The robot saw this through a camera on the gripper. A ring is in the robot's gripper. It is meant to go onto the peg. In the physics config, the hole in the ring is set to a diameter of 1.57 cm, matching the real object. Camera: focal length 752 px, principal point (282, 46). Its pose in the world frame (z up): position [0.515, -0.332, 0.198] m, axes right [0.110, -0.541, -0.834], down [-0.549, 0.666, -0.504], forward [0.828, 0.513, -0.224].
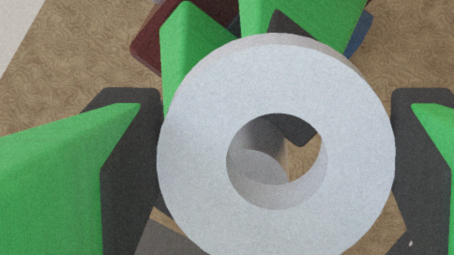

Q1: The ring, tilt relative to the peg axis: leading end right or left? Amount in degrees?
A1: Left, 2 deg

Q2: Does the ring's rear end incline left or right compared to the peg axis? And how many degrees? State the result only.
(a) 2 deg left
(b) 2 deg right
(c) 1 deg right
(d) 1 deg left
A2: b

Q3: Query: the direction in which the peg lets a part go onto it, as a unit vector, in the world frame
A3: [0.92, 0.38, -0.12]

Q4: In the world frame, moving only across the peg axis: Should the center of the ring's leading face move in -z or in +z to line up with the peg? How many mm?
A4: -z, 2.0 mm

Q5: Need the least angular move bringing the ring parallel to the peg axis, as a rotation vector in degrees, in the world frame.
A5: [-1, 2, -1]

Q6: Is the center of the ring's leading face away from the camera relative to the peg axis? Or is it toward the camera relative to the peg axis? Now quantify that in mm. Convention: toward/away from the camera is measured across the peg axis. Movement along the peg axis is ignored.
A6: Toward, 11.8 mm

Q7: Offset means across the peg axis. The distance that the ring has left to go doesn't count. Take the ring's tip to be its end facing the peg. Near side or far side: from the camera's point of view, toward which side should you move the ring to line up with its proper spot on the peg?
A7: Far side

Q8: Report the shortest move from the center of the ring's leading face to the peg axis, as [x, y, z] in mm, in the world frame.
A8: [-5.0, 11.3, -2.0]

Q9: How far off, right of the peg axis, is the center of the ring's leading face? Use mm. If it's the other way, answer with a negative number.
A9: 4.2

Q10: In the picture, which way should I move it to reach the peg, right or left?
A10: left
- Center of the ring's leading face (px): (274, 140)
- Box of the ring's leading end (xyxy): [164, 32, 383, 243]
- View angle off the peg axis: 22 deg
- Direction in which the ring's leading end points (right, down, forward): [-0.05, -0.19, 0.98]
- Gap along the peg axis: 7.1 mm
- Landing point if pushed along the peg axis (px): (274, 128)
